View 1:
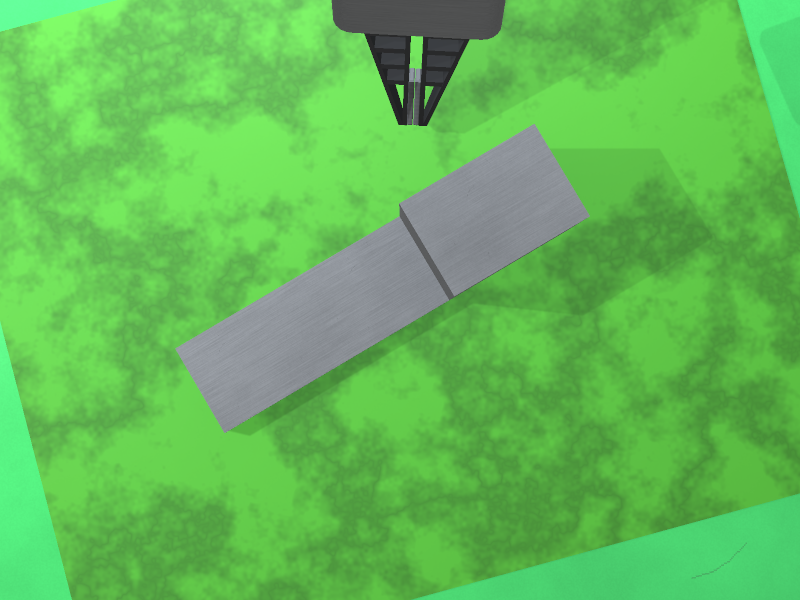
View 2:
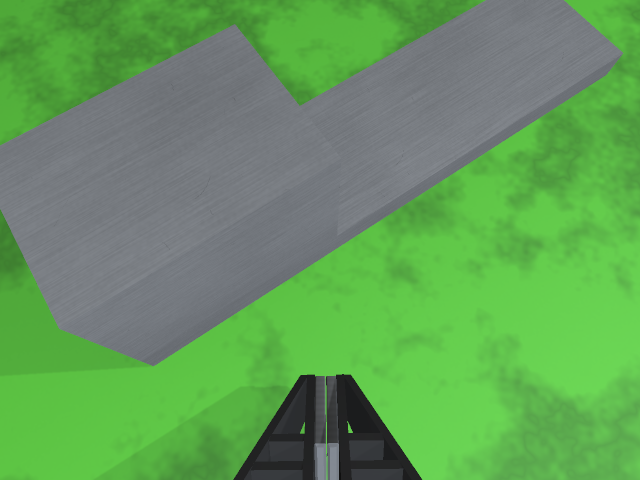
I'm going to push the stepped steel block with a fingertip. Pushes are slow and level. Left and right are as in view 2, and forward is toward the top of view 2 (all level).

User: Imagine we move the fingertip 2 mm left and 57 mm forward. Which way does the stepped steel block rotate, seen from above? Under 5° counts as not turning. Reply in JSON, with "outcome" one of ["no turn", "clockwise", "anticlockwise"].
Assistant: {"outcome": "anticlockwise"}

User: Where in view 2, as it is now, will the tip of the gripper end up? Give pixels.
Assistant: (317, 169)
